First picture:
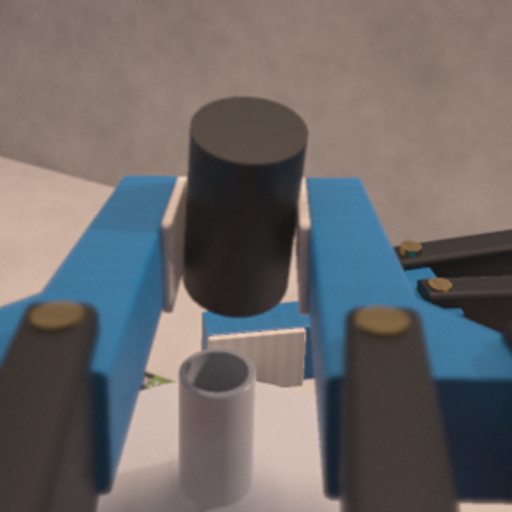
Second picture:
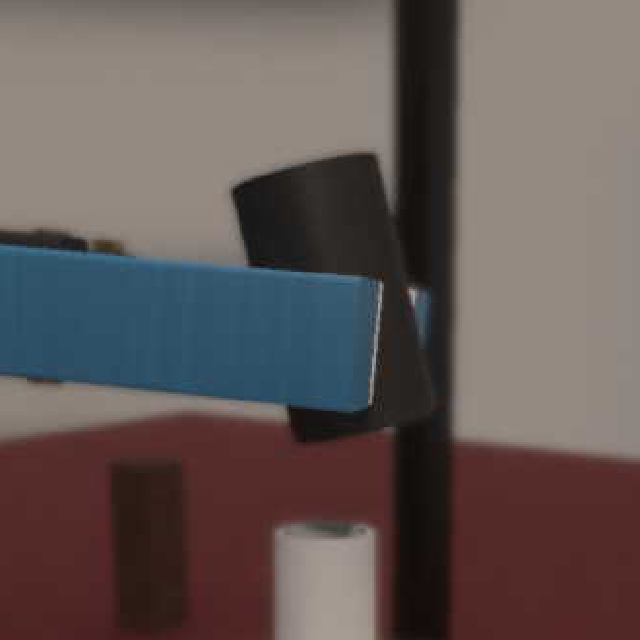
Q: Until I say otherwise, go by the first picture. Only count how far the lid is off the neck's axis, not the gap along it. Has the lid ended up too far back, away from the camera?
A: Yes
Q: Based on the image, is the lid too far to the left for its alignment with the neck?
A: No
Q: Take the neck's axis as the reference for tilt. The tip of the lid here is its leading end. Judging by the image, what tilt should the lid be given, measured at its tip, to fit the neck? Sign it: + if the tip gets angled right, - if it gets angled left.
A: 3°
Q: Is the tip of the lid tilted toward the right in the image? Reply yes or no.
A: no
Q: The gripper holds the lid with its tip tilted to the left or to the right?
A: The tip is tilted to the left.
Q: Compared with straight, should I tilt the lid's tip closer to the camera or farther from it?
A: Closer to the camera.
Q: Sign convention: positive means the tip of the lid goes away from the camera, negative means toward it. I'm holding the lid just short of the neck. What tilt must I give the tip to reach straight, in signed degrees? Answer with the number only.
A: -13
